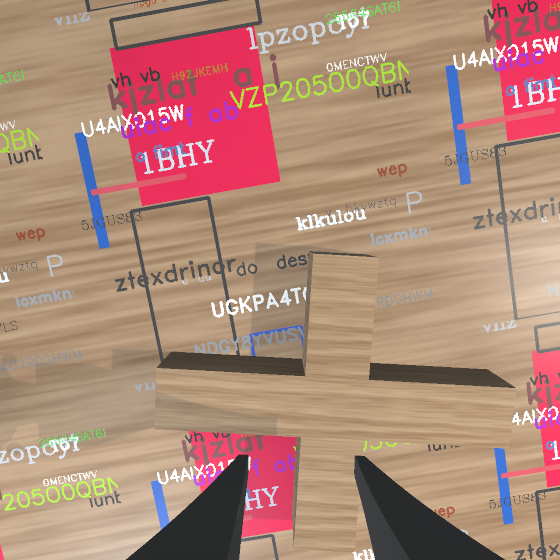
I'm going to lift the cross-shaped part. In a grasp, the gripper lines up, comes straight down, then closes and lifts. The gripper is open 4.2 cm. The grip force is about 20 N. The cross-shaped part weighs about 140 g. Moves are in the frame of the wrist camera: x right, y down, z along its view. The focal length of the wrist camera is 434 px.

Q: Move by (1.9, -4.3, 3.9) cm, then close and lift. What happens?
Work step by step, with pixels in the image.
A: Open fingertips: (292, 340) and (379, 341)
Their height above the table: 1.8 cm
Way in: clear.
The fingers overlap it by 1.0 cm from their tips.
Width at the pads: 2.9 cm
Once gripped, the pads press on it head-on.
Weight: about 140 g
Center of mass: (331, 397), 3.0 cm horizontally from the middle of where it's gripped
The pads can hold that.
Answer: It's held firmly, and lifts cleanly.
